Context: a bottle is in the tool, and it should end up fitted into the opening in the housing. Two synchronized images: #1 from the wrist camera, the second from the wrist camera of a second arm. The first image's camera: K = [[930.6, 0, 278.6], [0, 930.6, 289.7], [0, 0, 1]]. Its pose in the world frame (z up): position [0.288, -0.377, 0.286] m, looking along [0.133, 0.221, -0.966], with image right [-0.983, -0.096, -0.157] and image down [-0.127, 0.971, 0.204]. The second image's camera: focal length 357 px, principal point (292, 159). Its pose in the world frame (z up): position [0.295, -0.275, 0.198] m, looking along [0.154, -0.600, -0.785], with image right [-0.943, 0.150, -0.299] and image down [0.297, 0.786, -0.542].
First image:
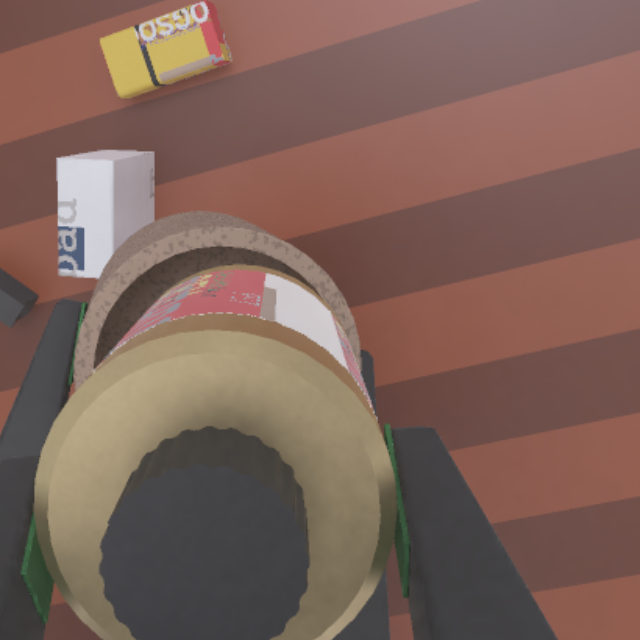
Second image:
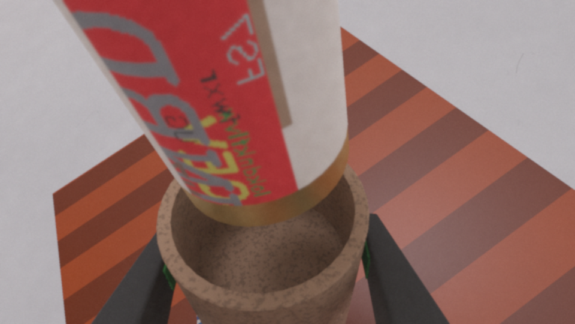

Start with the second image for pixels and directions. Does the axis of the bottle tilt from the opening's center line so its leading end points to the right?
yes

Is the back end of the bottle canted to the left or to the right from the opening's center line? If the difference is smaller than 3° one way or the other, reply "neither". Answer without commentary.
left

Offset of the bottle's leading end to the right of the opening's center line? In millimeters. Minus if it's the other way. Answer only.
2.2

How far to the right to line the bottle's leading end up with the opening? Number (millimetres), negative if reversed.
-2.2

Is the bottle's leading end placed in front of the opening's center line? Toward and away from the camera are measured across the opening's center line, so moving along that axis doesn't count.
no

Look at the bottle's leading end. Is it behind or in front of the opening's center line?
behind

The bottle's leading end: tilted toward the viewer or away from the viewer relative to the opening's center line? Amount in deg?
1° away
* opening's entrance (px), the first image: (220, 371)
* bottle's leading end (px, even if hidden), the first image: (241, 374)
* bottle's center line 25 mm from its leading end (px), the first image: (233, 414)
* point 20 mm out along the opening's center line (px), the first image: (231, 397)
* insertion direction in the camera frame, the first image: [-0.15, -0.13, 0.98]
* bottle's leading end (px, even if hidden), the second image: (266, 157)
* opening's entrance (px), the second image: (263, 203)
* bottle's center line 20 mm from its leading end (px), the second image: (242, 90)
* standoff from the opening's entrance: 14.2 mm
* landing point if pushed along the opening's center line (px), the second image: (270, 194)
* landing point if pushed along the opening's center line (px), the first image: (233, 358)
